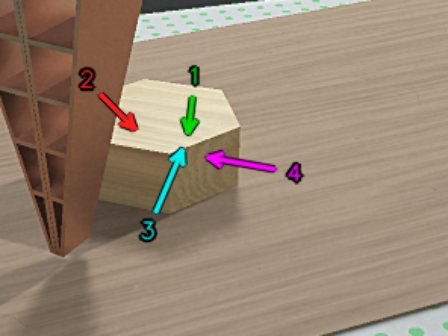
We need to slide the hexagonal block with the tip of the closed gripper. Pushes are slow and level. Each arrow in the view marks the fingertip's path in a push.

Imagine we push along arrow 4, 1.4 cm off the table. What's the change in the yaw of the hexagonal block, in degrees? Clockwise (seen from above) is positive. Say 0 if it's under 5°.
0
